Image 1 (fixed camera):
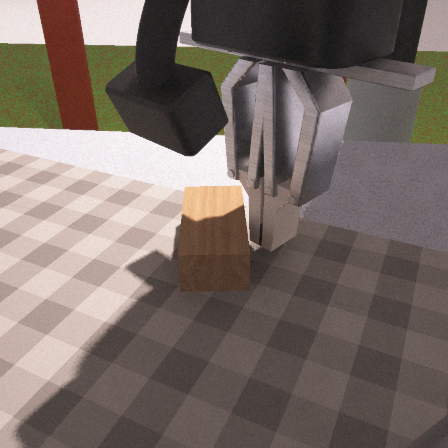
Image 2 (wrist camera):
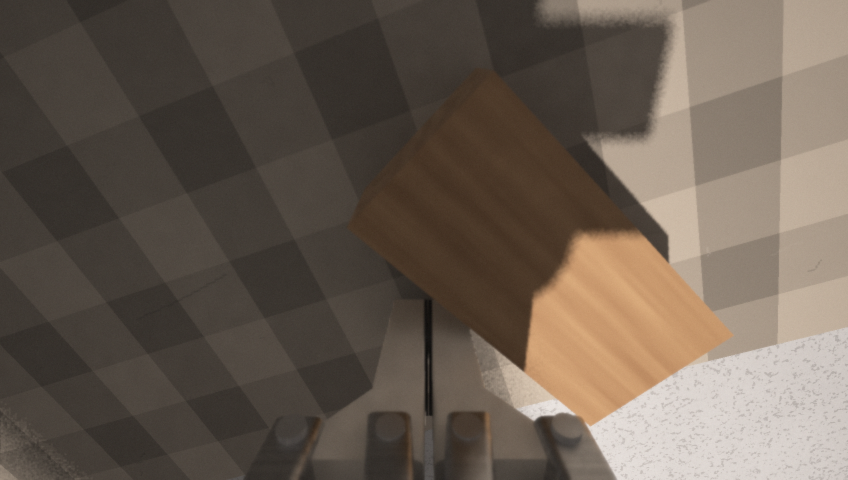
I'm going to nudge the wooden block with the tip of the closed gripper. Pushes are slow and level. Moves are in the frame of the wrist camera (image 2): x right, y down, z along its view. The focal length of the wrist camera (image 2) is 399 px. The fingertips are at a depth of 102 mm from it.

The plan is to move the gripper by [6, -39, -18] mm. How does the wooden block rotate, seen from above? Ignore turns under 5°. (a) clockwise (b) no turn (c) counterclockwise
a

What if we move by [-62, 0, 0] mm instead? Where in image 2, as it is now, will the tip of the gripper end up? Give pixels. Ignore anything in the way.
[184, 338]

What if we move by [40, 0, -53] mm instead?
[750, 441]
